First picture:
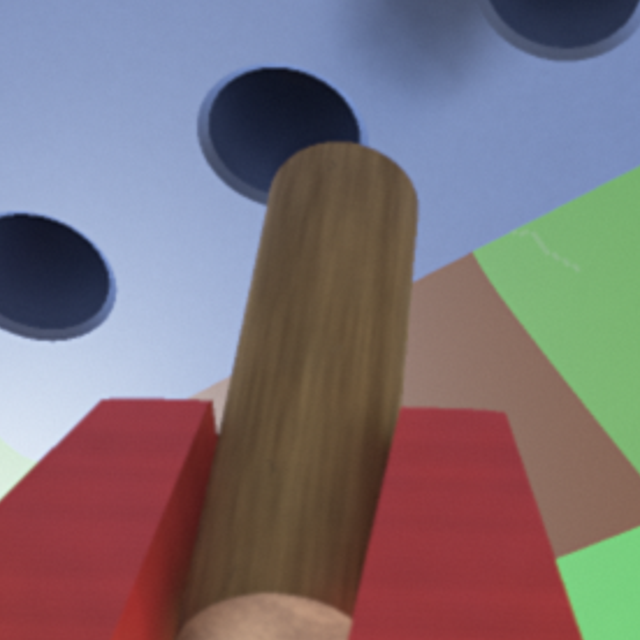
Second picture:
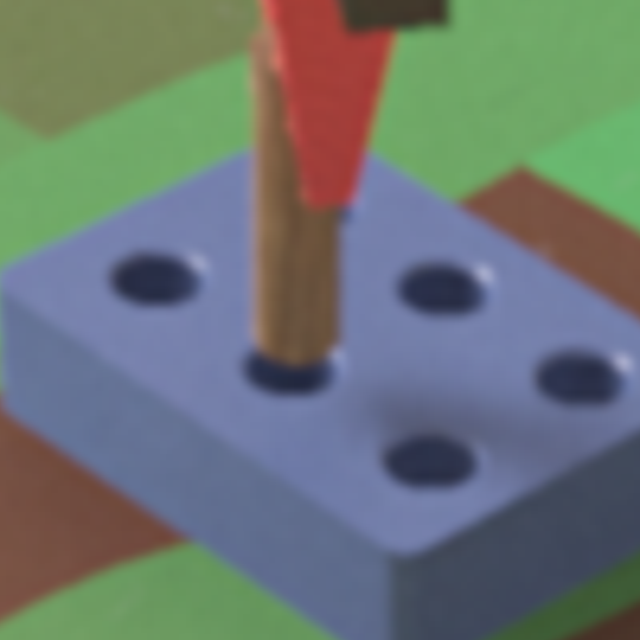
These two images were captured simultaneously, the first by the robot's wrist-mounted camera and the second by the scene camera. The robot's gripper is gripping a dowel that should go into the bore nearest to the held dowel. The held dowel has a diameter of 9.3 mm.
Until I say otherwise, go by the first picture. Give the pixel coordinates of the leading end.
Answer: x=344, y=205

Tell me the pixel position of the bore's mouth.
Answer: x=283, y=138

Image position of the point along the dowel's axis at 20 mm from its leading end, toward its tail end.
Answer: x=313, y=411

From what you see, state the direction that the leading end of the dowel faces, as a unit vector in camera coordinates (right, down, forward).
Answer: [-0.06, -0.61, 0.79]

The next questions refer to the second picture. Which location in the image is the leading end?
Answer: x=298, y=336

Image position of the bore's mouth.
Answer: x=292, y=366

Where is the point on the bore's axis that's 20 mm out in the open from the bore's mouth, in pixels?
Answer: x=289, y=213

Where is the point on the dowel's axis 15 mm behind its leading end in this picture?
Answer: x=297, y=225

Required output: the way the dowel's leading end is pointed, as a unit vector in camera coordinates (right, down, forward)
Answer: [-0.11, 0.73, 0.67]

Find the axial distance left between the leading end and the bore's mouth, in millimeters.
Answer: 7.7

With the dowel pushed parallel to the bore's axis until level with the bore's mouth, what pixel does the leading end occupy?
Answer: x=299, y=394

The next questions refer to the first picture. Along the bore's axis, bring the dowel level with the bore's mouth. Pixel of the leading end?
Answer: x=360, y=141

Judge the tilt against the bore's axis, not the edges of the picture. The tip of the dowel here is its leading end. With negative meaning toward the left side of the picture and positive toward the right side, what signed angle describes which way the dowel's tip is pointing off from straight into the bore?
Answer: -3°

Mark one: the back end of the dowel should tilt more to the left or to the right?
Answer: left

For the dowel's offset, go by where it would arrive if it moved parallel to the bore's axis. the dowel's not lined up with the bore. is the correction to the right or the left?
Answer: to the left

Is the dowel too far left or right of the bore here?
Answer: right

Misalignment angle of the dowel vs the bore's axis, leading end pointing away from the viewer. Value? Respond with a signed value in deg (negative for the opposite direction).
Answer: 1

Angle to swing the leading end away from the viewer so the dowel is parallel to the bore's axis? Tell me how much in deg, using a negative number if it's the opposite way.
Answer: -1
